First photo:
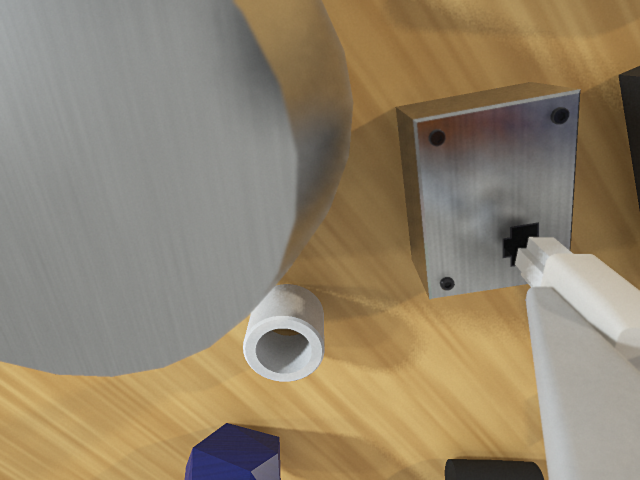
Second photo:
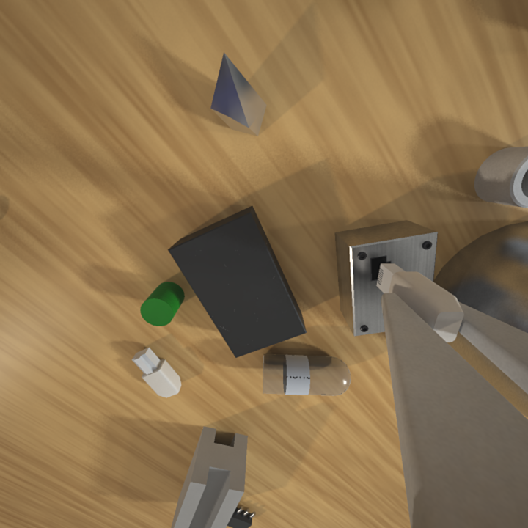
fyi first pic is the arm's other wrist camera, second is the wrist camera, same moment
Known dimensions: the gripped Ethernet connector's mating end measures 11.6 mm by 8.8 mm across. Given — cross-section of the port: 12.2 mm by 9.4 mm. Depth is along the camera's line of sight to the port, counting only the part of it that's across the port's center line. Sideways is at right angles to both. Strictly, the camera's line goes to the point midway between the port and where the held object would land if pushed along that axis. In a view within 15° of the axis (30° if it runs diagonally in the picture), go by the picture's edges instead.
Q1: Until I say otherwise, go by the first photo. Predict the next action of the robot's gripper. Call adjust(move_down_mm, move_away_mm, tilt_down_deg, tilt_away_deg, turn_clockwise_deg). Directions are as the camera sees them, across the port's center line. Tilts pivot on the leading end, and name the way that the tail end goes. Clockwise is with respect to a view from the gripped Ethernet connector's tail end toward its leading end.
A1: adjust(0.1, 0.0, -1, 1, -10)
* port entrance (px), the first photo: [524, 245]
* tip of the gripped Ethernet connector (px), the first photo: [536, 256]
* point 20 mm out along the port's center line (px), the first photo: [559, 278]
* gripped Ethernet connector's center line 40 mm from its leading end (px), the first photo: [630, 350]
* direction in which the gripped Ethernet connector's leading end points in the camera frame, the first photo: [0.02, -0.40, 0.92]
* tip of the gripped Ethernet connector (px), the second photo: [385, 274]
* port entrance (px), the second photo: [378, 268]
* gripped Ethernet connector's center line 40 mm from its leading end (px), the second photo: [443, 325]
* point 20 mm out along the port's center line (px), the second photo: [398, 286]
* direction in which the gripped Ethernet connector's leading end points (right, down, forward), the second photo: [-0.02, -0.37, 0.93]
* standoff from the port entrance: 7.4 mm
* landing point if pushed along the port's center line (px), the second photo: [378, 268]
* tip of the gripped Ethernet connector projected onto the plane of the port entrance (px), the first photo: [524, 244]
